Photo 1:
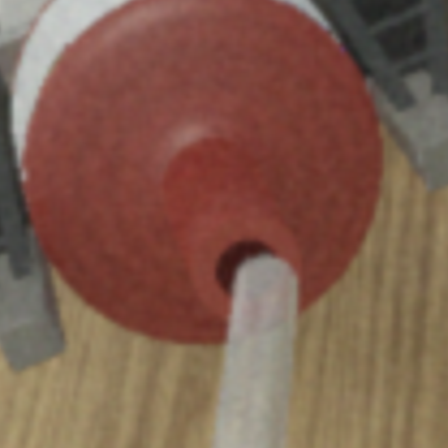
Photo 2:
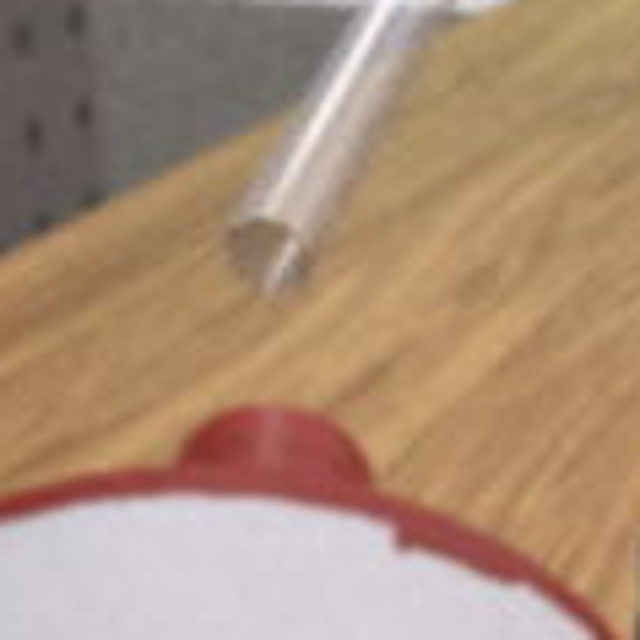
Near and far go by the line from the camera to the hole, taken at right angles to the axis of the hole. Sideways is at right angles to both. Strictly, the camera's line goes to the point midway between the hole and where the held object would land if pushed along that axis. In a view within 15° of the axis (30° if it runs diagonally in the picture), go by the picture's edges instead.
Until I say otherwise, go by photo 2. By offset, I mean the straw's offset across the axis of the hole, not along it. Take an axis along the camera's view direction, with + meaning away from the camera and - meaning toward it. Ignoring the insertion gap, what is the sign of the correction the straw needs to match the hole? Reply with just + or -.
+
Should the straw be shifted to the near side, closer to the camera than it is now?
No
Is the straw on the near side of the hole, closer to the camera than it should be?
Yes
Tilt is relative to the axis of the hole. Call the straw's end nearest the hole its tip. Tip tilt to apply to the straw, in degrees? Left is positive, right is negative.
-13.3°
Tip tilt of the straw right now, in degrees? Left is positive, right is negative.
+13.3°
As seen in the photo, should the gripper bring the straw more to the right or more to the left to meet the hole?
It should bring it more to the right.
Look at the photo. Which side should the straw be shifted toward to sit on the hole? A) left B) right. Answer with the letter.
B
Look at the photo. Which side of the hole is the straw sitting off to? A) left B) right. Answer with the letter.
A
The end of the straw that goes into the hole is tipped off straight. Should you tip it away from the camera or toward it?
toward
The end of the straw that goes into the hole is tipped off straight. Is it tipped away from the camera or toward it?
away
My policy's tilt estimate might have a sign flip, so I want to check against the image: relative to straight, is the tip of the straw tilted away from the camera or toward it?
The tip is tilted away from the camera.
